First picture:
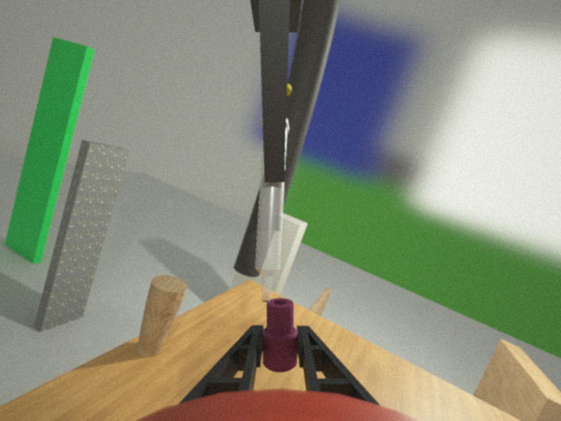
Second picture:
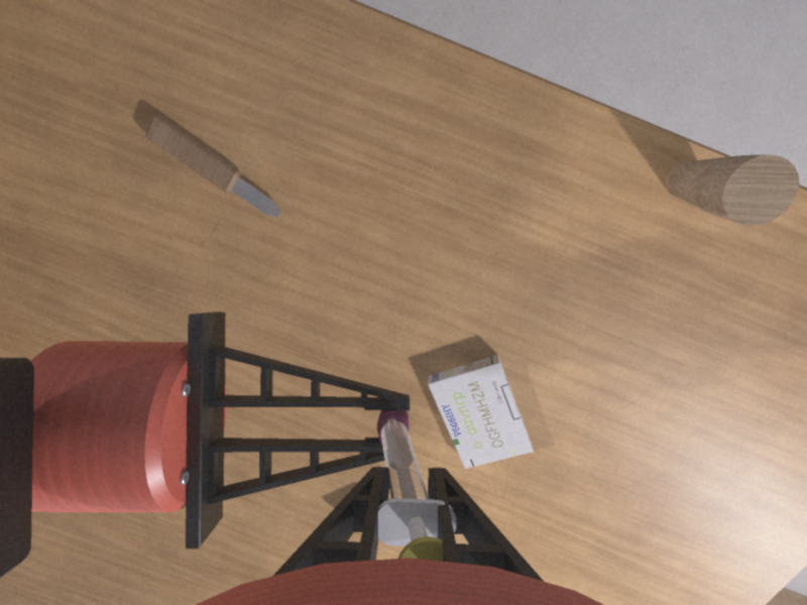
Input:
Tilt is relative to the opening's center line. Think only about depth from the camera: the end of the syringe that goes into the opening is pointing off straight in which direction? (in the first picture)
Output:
Toward the camera

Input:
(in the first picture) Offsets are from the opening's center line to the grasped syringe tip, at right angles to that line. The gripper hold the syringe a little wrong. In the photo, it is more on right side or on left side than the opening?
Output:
Left side

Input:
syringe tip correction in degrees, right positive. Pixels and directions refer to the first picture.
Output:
3
